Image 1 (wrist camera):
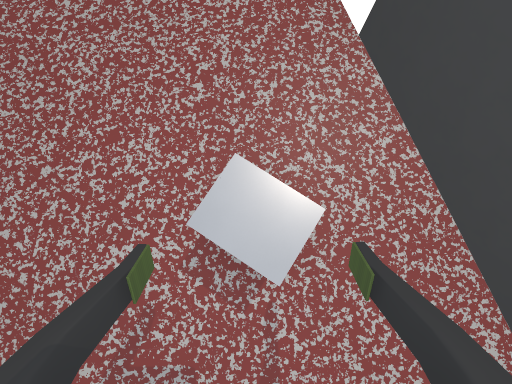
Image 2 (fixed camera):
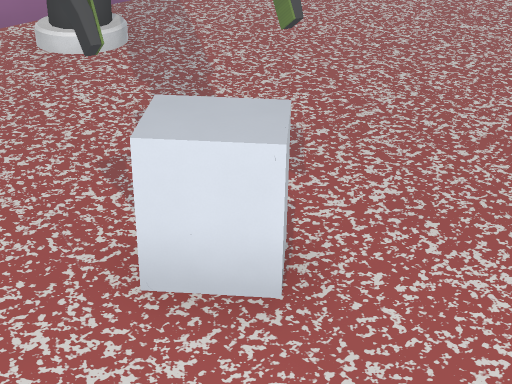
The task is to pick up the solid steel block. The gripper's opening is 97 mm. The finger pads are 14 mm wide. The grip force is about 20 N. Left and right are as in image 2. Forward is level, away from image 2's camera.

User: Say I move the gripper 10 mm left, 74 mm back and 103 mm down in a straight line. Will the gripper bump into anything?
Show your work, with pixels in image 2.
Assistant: Path of the gripper's tip: (199, 36) to (170, 306)
Height above the table: 115 mm to 11 mm
After 37 mm, a finger hits the solid steel block at (277, 99).
Answer: Yes
